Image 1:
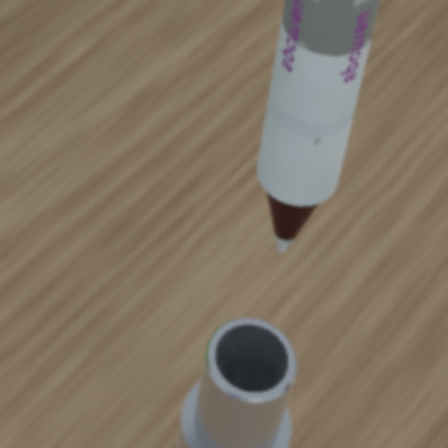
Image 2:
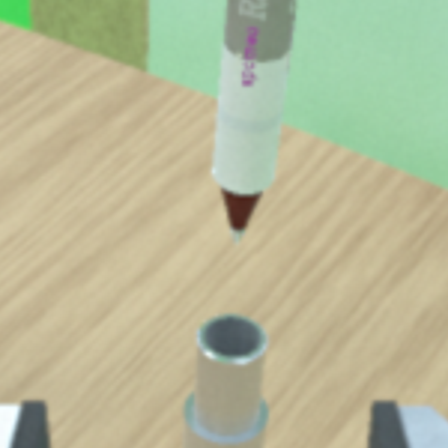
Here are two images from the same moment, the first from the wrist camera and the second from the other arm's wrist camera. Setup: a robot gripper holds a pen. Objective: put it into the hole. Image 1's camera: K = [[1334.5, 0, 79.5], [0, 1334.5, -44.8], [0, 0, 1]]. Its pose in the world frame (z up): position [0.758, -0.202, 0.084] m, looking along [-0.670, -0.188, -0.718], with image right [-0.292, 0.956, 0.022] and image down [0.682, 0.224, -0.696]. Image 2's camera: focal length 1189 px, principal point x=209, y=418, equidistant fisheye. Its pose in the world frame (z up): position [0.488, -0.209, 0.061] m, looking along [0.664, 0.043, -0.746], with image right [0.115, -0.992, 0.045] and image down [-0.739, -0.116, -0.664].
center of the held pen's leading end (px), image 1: x=282, y=249
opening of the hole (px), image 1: x=251, y=357
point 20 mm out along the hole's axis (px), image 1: x=267, y=289
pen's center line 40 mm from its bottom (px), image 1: x=322, y=45
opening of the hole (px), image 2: x=232, y=336
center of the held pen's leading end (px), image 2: x=236, y=241
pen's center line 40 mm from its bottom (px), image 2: x=255, y=61
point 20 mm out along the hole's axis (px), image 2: x=238, y=259
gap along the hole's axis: 27 mm
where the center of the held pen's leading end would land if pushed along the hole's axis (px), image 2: x=227, y=346
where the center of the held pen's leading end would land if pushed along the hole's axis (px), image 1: x=259, y=343
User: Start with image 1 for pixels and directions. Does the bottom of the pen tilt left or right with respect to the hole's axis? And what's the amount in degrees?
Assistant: right, 1°
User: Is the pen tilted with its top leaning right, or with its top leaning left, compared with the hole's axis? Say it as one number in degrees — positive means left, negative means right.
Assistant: +1
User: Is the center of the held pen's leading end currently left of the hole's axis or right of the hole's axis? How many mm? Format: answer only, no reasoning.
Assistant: right, 1 mm
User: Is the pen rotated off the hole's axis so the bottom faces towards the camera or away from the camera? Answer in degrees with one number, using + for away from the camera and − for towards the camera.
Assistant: -4
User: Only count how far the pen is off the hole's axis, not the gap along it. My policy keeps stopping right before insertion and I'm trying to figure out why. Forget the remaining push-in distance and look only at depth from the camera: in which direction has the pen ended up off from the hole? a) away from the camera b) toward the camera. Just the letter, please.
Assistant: a
